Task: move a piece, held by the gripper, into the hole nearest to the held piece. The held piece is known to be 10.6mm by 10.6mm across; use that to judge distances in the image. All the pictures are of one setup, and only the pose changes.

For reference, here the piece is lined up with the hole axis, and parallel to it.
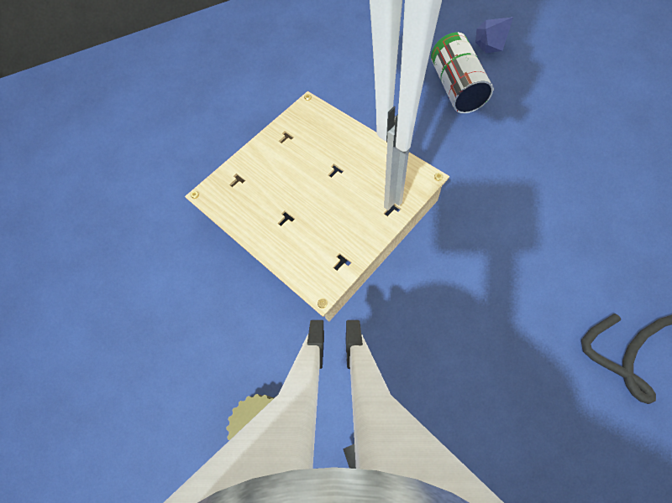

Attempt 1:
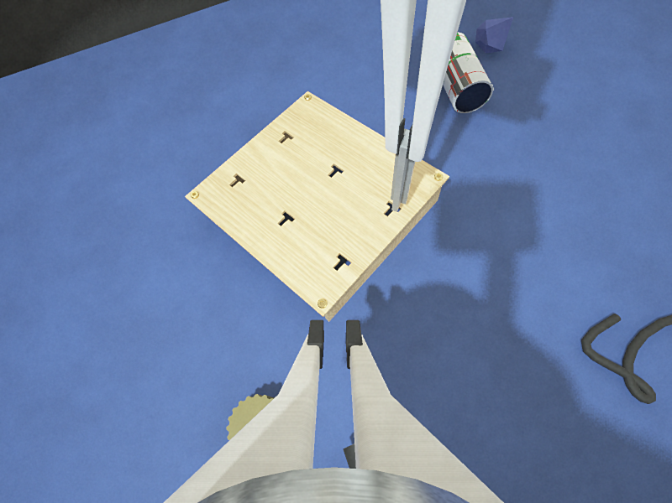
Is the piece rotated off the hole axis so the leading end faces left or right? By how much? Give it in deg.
left, 1°
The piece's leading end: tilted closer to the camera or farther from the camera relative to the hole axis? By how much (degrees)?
farther, 6°
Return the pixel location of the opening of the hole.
[390, 209]
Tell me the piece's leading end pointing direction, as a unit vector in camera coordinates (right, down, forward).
[0.09, 0.33, 0.94]
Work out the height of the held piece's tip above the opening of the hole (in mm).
8.8 mm

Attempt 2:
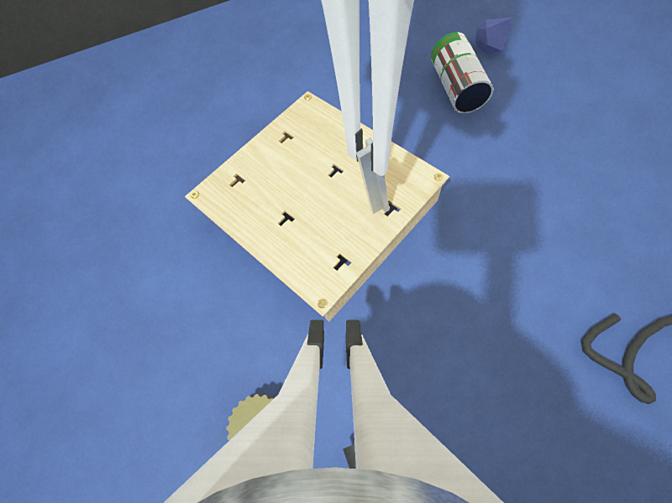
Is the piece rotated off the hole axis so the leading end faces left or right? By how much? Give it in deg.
right, 5°
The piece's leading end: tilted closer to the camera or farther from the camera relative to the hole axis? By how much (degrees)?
farther, 7°
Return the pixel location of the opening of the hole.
[390, 209]
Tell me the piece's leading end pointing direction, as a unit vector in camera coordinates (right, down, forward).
[0.19, 0.31, 0.93]
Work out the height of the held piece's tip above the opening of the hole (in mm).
0.9 mm
